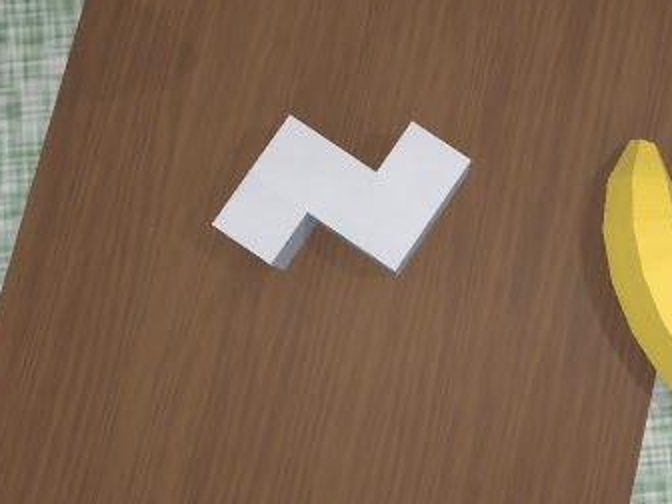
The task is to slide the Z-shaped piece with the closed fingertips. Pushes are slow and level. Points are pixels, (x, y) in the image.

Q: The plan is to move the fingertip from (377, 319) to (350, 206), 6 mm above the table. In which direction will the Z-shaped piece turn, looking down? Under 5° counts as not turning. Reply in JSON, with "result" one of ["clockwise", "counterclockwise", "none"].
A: {"result": "counterclockwise"}
